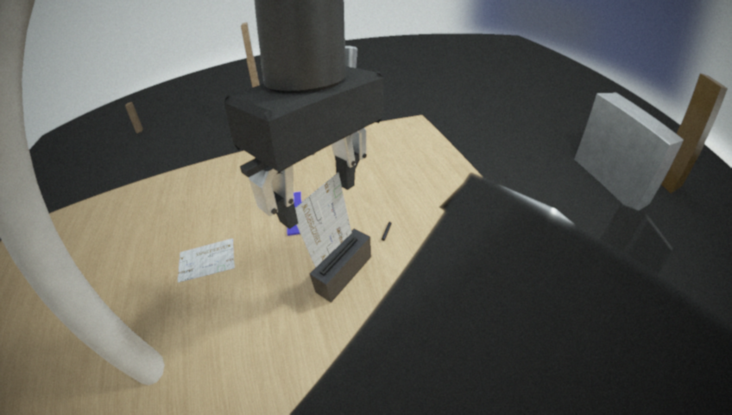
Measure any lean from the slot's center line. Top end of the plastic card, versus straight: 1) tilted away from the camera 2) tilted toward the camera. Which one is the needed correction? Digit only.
1

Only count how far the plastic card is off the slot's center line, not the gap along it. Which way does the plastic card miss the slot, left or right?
left

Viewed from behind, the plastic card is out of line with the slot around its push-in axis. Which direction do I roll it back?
Counterclockwise

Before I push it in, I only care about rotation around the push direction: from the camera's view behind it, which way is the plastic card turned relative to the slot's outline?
Clockwise

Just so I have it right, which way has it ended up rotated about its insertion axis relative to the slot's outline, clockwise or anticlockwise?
Clockwise

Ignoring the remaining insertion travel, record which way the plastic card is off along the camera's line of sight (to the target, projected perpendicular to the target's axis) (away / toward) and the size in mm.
Toward, 5.8 mm

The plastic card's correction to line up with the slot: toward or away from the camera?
Away

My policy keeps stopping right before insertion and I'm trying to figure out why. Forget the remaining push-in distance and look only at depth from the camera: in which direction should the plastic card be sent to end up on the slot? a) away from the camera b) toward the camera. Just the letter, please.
a

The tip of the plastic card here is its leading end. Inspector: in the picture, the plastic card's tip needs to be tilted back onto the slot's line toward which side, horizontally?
Left

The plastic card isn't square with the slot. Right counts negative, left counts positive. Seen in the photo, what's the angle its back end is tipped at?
4°
